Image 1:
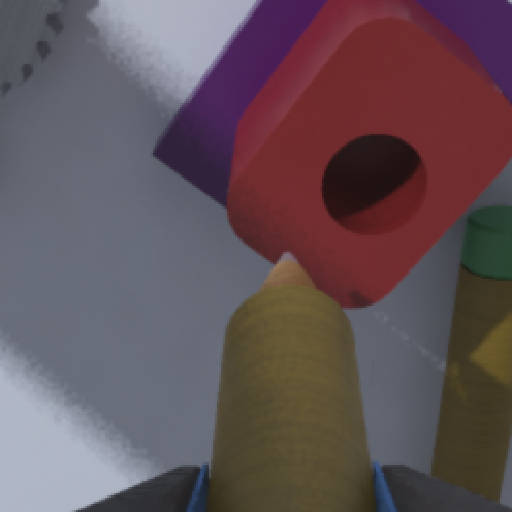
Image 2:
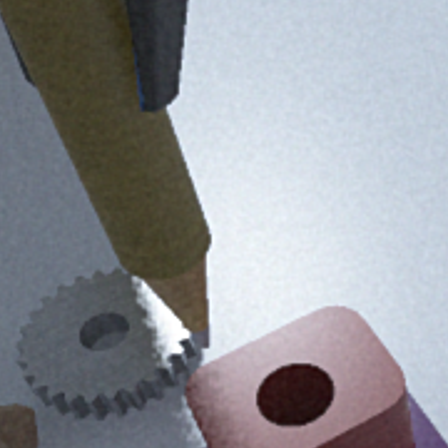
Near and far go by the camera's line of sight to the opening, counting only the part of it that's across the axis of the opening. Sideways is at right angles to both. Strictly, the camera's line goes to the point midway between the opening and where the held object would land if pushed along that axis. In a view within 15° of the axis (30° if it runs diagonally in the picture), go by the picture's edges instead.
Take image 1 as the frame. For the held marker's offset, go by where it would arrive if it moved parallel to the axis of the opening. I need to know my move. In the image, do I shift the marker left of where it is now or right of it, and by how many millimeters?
Right of it, 16.7 mm
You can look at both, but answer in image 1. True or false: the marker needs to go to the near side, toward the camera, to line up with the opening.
True
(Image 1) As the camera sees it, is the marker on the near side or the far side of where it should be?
the far side
